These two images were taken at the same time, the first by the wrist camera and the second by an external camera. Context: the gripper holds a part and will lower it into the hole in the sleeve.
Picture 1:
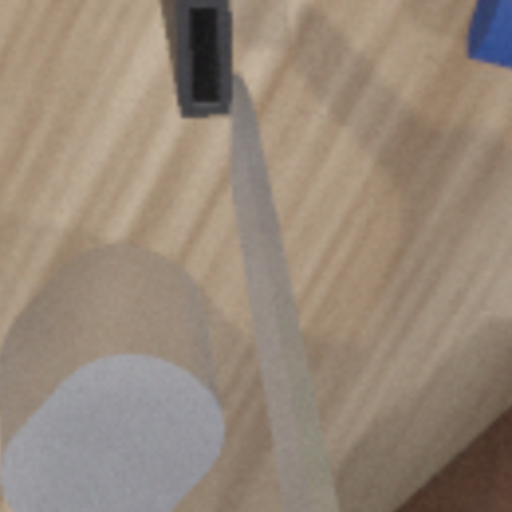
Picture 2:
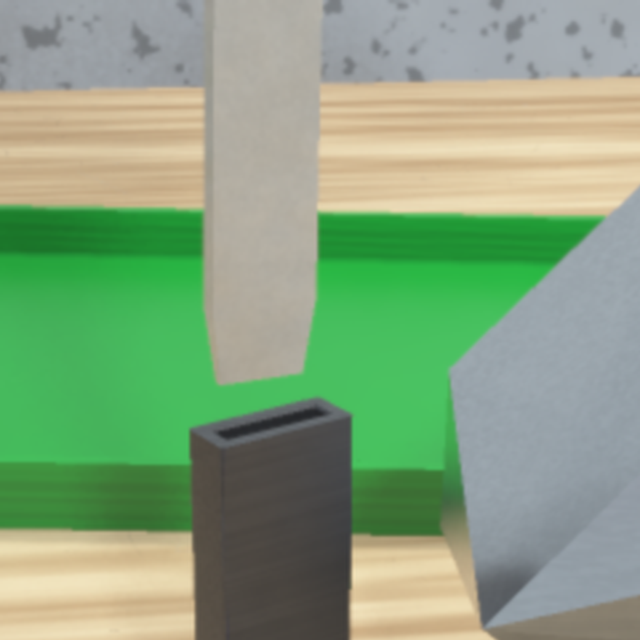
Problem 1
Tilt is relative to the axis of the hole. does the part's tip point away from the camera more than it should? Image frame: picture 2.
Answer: no
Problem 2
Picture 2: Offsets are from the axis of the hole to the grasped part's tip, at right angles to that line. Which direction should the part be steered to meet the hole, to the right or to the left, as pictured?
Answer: It should be steered to the right.
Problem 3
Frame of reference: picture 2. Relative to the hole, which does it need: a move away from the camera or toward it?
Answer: away
